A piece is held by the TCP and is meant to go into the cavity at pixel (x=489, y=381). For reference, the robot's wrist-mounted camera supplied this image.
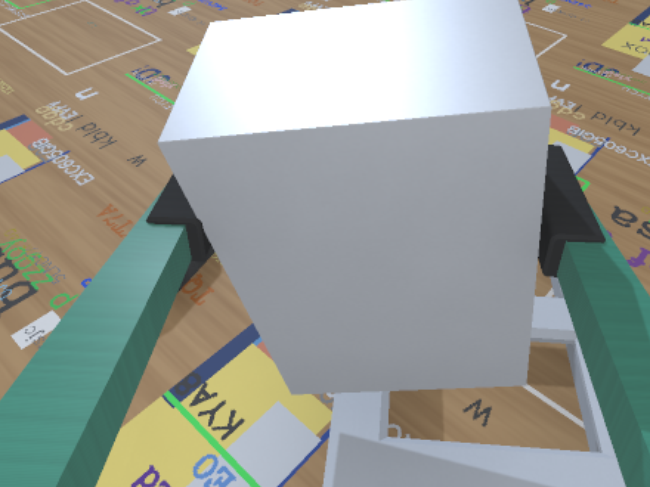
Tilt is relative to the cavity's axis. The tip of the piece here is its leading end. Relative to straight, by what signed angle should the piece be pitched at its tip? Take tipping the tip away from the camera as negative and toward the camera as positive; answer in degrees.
+8°
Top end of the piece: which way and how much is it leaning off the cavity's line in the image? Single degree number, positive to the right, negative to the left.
-8°
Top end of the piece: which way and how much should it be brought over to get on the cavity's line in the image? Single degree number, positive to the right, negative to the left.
8°
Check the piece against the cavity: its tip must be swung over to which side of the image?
Left
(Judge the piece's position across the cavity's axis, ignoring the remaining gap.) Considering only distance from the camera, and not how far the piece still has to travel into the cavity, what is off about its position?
It is too close to the camera
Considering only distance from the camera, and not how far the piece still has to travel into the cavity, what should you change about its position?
Move it farther from the camera
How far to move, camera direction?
6.7 mm away from the camera.
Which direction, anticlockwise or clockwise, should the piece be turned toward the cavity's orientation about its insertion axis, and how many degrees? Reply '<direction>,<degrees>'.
clockwise,2
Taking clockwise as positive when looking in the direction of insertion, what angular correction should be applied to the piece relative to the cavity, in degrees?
2°
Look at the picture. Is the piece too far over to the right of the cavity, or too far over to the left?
left
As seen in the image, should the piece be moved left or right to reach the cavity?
Right
